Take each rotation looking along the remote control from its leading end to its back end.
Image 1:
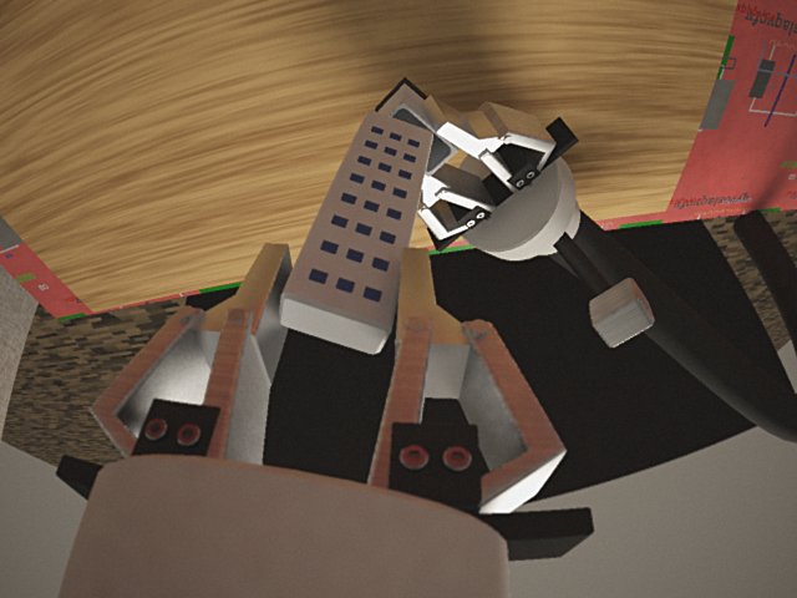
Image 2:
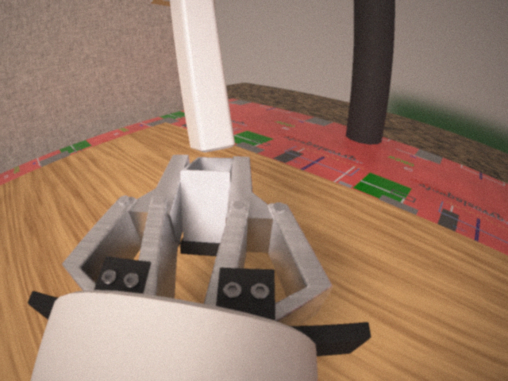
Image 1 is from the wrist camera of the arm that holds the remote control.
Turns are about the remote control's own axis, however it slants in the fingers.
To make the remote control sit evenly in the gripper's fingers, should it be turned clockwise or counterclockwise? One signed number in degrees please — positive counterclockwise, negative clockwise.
-17
